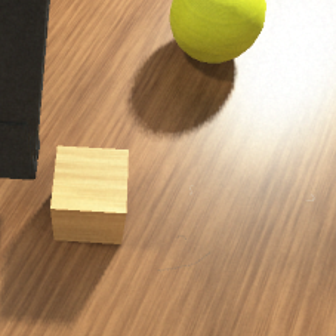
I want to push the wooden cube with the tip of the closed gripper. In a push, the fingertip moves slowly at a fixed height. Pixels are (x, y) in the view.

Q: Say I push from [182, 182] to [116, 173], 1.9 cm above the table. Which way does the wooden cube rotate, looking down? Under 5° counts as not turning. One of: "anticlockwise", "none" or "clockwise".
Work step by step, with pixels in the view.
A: In the view, it goes mostly left.
The center of mass is at [90, 196]. Projected to the push's height, it's at [90, 191].
The push's line passes above the center of mass.
Pushing left, above the center of mass, turns it counterclockwise.
Answer: anticlockwise
